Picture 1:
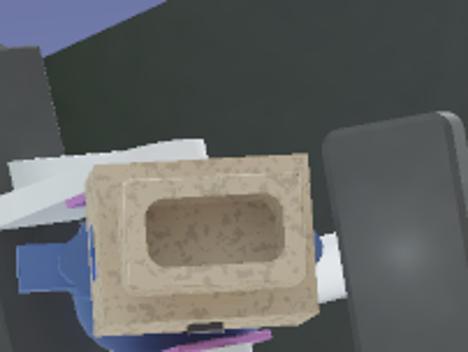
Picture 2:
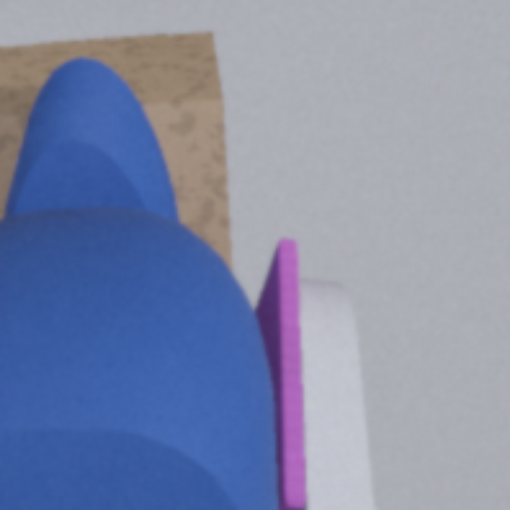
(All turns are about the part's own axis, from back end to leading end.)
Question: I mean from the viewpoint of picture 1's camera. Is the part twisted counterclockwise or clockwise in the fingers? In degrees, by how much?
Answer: Clockwise, 9.2°

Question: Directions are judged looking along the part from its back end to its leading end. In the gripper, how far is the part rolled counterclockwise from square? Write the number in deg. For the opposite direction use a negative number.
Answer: +9.2

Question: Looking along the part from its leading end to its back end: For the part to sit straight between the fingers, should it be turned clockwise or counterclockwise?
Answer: Counterclockwise

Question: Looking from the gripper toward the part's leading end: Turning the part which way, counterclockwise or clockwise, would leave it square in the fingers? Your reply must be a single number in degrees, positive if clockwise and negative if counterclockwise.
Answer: +9.2
